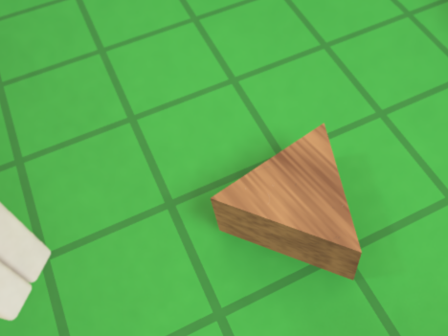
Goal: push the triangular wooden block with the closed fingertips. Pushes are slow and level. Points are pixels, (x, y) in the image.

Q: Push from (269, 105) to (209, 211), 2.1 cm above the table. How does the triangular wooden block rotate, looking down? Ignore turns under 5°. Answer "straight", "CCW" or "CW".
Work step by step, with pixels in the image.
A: In the image, it goes mostly down.
The center of mass is at (297, 205). Projected to the push's height, it's at (297, 193).
The push's line passes left of the center of mass.
Pushing down, left of the center of mass, turns it counterclockwise.
Answer: CCW
